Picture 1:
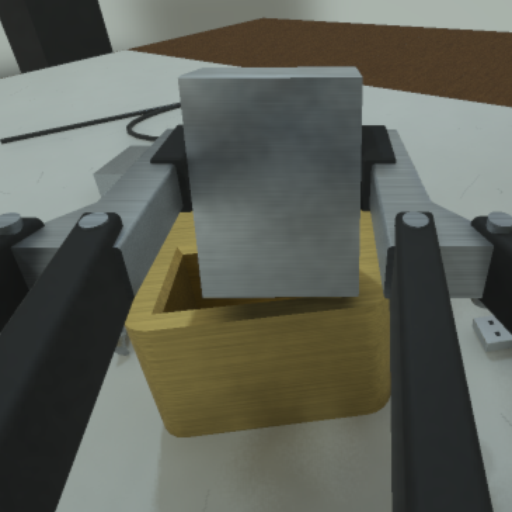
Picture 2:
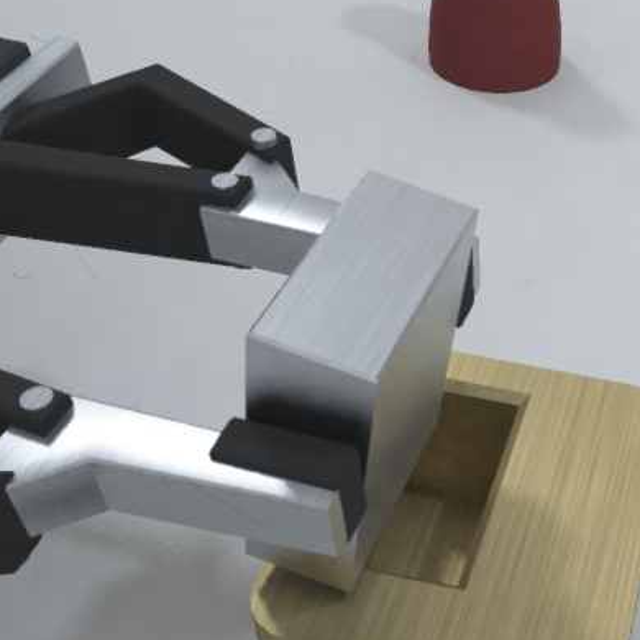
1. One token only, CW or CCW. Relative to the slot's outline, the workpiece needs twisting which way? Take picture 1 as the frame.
CCW
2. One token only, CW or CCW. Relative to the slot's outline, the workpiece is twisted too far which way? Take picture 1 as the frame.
CW
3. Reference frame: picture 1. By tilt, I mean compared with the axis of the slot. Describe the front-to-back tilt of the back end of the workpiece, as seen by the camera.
Leaning away from the camera
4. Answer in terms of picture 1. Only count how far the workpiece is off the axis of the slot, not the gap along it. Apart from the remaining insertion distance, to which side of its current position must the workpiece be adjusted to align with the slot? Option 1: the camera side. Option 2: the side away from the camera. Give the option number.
2
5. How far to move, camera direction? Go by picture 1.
13 mm away from the camera.
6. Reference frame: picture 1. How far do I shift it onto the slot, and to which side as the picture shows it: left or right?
10 mm to the left
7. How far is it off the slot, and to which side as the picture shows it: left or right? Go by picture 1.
10 mm to the right
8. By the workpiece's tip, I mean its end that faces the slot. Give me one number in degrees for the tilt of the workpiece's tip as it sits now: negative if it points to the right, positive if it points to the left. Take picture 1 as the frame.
+5°
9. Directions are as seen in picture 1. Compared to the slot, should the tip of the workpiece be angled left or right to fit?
Right.
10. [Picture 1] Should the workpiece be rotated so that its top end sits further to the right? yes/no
no
